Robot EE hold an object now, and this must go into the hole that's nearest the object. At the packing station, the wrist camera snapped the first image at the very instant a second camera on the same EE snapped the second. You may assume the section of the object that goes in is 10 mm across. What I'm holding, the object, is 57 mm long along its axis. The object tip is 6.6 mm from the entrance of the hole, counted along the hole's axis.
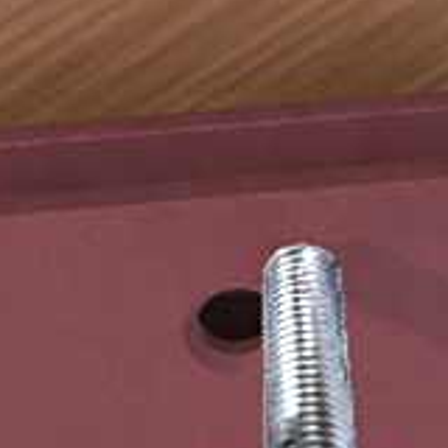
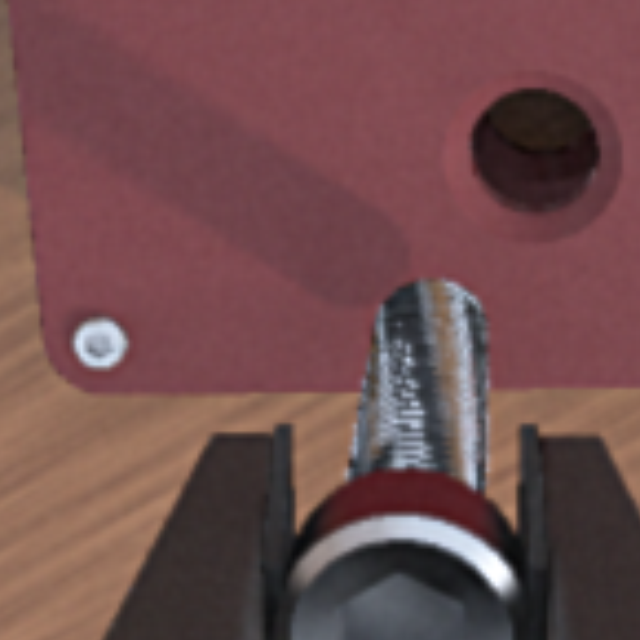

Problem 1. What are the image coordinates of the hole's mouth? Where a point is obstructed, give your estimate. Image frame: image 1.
(238, 330)
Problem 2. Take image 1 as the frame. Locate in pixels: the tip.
(301, 273)
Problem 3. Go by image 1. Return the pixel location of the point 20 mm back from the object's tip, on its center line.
(306, 374)
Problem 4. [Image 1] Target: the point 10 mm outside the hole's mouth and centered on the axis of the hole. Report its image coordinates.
(242, 377)
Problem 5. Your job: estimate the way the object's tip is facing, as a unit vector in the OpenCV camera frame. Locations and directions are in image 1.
[-0.05, -0.62, 0.78]
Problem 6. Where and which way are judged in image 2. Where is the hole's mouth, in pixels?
(533, 158)
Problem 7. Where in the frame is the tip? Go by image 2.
(430, 331)
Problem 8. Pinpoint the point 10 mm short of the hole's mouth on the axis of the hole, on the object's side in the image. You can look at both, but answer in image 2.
(528, 191)
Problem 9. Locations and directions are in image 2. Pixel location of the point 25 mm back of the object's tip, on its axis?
(420, 443)
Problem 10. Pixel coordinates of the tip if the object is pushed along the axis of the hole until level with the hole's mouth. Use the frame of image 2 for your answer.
(436, 306)
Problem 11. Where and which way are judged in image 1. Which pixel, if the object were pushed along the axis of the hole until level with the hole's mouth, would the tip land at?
(297, 245)
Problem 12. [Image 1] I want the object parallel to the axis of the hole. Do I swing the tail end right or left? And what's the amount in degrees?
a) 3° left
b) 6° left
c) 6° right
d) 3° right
d
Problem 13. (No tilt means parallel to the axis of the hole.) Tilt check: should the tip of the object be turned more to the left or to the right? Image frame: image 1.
left
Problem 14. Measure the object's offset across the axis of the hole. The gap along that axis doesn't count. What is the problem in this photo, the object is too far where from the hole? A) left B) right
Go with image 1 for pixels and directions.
B
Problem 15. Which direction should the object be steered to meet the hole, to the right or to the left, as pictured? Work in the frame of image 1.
It should be steered to the left.
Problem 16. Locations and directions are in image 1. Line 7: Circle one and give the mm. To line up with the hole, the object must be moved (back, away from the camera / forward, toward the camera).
Back, away from the camera, 13.1 mm
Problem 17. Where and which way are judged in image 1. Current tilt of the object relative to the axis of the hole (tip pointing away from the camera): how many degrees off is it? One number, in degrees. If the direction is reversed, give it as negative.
-1
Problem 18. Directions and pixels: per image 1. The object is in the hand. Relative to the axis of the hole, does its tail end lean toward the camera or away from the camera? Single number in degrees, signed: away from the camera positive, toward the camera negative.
1
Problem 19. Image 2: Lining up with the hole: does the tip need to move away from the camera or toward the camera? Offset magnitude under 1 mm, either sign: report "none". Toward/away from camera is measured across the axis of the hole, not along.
Toward
